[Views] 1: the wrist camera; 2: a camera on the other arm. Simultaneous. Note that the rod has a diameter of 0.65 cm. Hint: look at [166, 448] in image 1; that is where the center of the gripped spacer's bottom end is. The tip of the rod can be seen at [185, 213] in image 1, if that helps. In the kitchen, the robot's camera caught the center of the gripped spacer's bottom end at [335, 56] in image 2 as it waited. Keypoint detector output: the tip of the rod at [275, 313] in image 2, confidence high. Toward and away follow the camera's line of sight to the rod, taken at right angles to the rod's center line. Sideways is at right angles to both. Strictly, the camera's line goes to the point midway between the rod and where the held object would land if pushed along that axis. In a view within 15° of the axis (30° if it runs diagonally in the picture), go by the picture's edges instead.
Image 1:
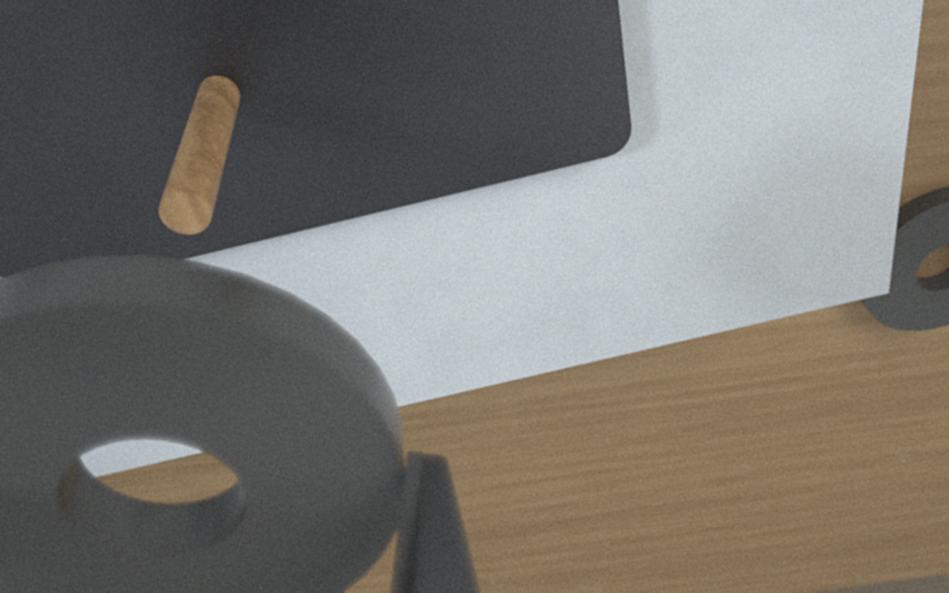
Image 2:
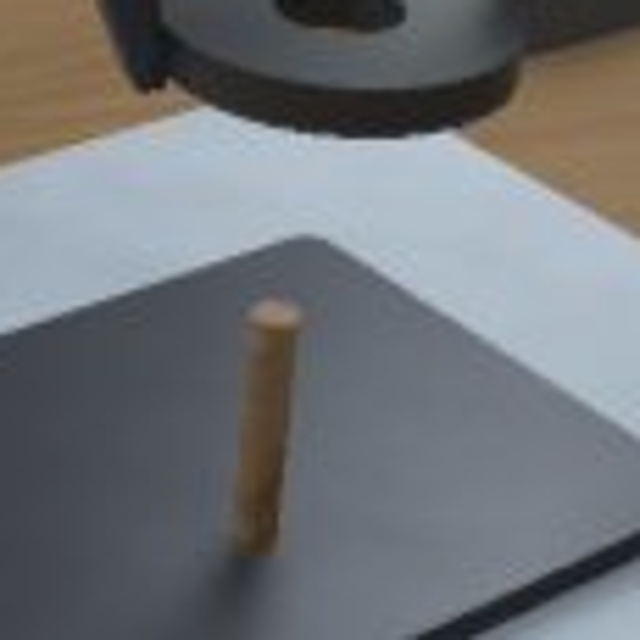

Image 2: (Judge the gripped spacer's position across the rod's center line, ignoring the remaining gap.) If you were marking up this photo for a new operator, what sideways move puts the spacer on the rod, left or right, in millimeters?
Left, 5 mm

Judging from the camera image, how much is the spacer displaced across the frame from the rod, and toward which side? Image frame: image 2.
5 mm toward the right

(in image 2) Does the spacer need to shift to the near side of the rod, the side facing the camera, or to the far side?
far

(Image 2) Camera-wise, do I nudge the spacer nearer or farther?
farther
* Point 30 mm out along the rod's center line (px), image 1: [140, 369]
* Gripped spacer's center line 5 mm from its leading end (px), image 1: [157, 488]
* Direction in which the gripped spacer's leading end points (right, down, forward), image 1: [-0.11, -0.61, 0.79]
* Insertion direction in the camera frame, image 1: [-0.11, -0.61, 0.79]
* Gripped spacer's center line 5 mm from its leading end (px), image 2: [339, 19]
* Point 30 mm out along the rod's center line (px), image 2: [294, 106]
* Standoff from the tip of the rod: 38 mm
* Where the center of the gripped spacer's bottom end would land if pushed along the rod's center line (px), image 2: [309, 322]
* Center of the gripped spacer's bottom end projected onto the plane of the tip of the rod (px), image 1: [215, 234]

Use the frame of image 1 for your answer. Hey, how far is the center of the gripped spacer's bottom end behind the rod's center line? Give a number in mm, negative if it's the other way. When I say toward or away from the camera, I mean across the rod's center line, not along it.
2

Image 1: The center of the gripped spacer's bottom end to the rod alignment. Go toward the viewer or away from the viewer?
Toward
